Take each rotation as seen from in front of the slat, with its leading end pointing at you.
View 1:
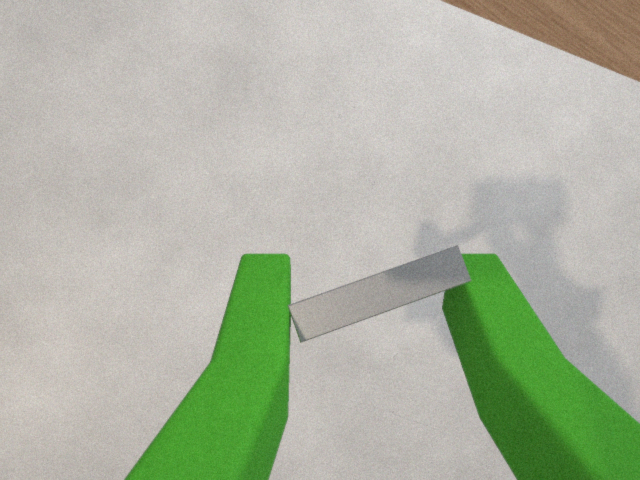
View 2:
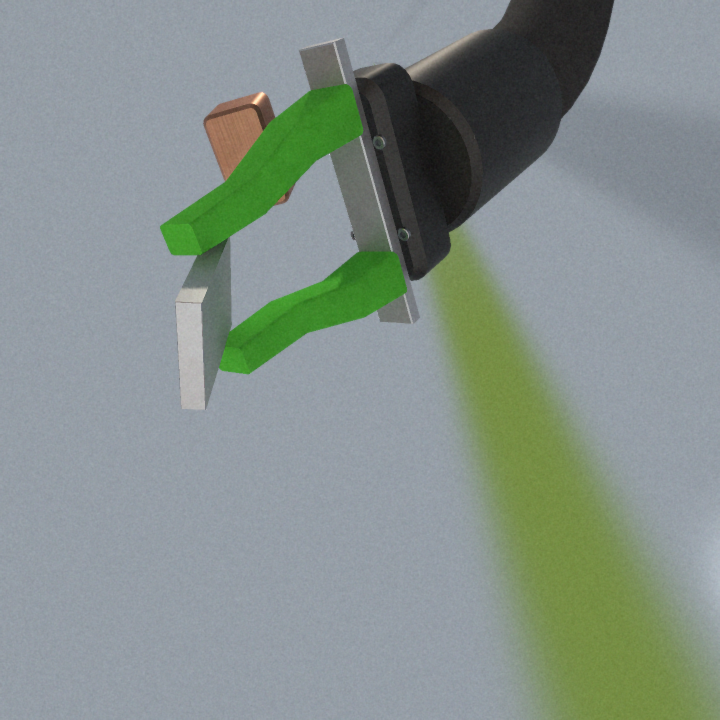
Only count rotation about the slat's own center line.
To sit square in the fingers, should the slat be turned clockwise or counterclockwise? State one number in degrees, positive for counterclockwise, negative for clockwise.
19
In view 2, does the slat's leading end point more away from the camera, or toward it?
Toward
